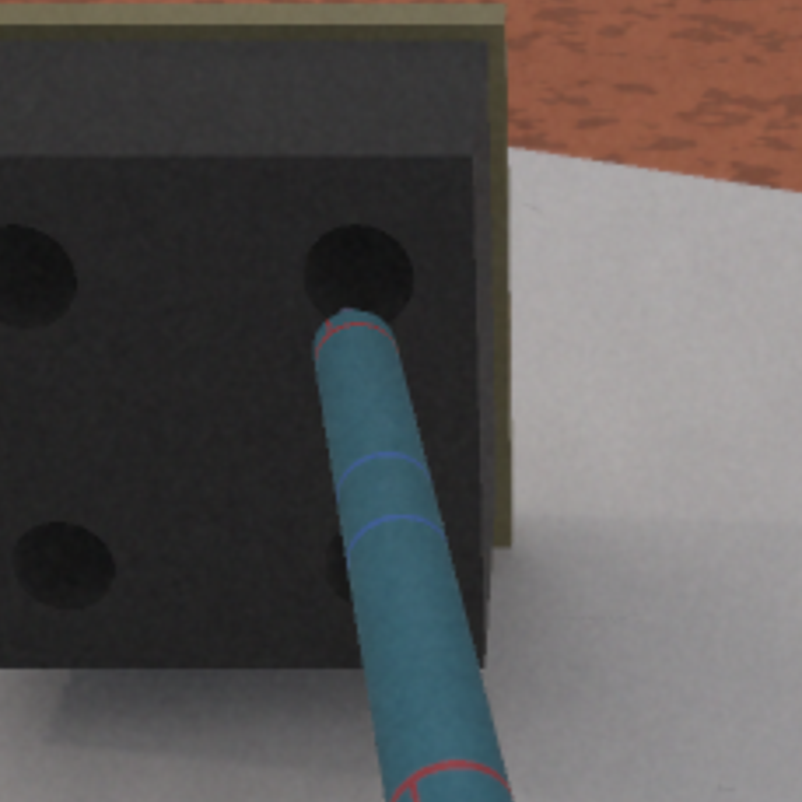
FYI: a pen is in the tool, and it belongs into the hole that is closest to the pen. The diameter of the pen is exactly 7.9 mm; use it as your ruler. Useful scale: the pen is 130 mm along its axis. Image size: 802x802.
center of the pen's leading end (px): [346, 309]
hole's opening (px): [358, 277]
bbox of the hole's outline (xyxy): [302, 225, 414, 328]
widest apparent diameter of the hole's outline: 113 px
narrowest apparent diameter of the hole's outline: 102 px
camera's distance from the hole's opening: 18.5 cm
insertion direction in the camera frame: [0.00, -0.48, 0.88]
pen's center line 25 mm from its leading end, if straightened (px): [316, 422]
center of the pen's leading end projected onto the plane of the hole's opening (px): [348, 301]
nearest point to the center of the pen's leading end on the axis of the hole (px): [356, 285]
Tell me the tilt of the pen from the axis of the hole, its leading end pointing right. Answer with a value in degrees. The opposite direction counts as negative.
-10.2
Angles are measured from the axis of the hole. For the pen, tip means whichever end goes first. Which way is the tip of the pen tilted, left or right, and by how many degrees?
Left, 10.2 degrees
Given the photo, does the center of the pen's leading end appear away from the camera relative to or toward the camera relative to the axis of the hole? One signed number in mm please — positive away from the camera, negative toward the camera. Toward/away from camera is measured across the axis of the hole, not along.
+3
